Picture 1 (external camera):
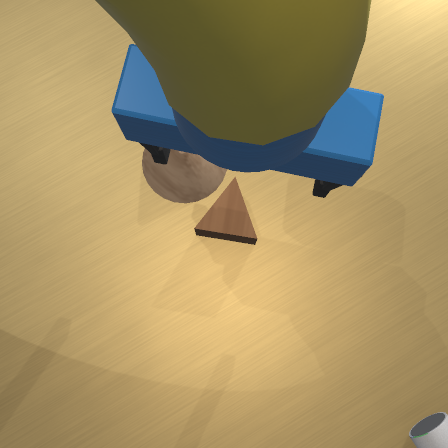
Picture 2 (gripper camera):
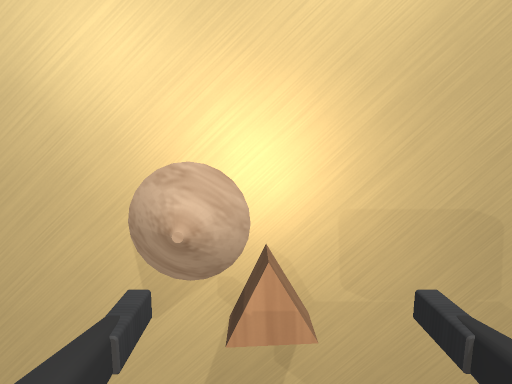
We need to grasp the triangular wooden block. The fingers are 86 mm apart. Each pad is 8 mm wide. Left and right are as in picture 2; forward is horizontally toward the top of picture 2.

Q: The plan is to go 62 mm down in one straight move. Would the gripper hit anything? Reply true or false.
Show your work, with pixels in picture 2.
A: Path of the gripper's tip: (283, 303) to (272, 244)
Height above the table: 51 mm to -11 mm
After 34 mm, a finger hits the cone at (174, 254).
Answer: true
